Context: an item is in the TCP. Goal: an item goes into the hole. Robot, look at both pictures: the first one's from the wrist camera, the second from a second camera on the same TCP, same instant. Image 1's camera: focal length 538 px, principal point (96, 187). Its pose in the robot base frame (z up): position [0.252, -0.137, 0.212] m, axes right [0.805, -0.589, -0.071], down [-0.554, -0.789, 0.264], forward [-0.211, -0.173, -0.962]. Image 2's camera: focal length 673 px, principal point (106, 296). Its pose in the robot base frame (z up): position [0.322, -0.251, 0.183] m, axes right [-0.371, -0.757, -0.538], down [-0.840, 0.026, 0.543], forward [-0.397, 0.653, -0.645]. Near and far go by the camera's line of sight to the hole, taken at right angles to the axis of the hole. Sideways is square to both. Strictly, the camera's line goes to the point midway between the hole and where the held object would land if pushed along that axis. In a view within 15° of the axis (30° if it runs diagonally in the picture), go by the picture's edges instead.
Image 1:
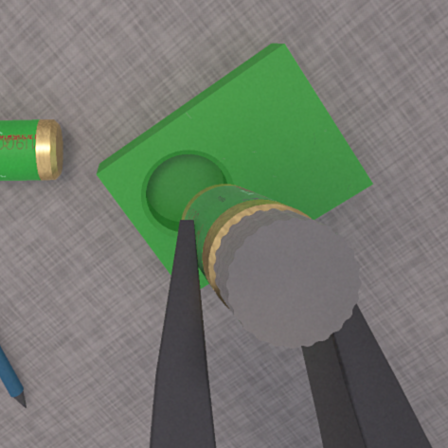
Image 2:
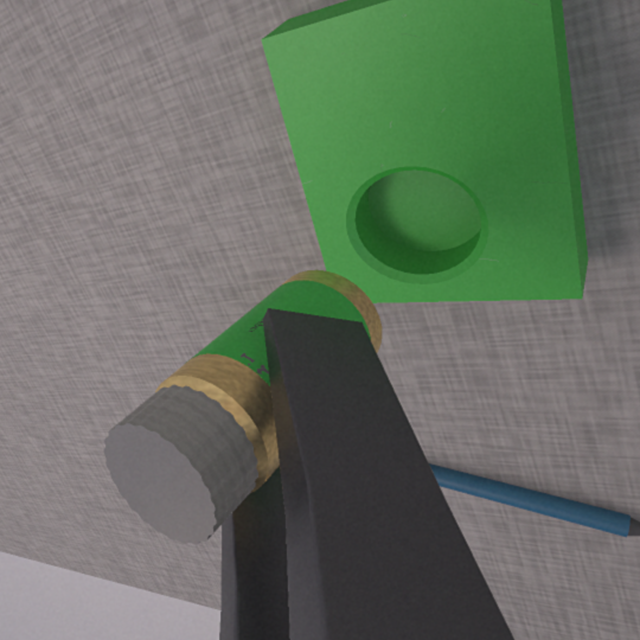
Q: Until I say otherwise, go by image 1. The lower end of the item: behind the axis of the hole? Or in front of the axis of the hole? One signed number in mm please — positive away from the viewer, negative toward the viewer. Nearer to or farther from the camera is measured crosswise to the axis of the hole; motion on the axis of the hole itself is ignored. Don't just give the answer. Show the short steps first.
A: Image 1: leading end at (222, 225), hole at (187, 195)
Image 2: leading end at (330, 317), hole at (413, 228)
Let g be the gap along the axis, d the offset away from image 1's camera, and s the offset to the right in image 1
s ≈ 6.9 mm
In image 1 it looks 11.0 mm out along the axis: 0.29 g + 0.95 d - 0.05 s = 11.0
In image 2 it looks 23.6 mm out along the axis: 0.52 g - 0.28 d - 0.81 s = 23.6
Solving: g = 53.7 mm, d = -4.5 mm
Answer: -4.5

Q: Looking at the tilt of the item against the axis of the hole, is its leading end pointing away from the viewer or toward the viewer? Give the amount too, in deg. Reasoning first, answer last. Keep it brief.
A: Leading end at (222, 225)
50 mm back along its center line: (275, 269)
If it were straight, that would be at (262, 311)
The difference has a component of 34.0 px toward the viewer
At about 4.76 px/mm, that's 34.0 / 4.76 = 7.1 mm
Its rear end leans asin(7.1 / 50) = 8° that way, so its leading end points away from the viewer
Answer: away, 8°

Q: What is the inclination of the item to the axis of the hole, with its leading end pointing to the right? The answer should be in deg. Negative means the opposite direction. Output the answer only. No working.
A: -6

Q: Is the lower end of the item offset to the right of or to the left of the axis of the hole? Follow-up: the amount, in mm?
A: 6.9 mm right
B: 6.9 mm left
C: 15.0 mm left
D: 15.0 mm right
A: A

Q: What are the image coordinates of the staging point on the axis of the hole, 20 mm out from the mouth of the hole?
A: (192, 211)

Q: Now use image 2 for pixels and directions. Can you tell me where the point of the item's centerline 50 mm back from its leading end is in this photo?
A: (194, 448)

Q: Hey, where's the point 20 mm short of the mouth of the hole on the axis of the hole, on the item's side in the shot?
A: (393, 266)

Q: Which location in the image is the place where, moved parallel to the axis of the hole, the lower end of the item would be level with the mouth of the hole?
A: (396, 203)

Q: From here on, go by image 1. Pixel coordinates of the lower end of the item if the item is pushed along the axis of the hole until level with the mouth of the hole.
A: (200, 178)
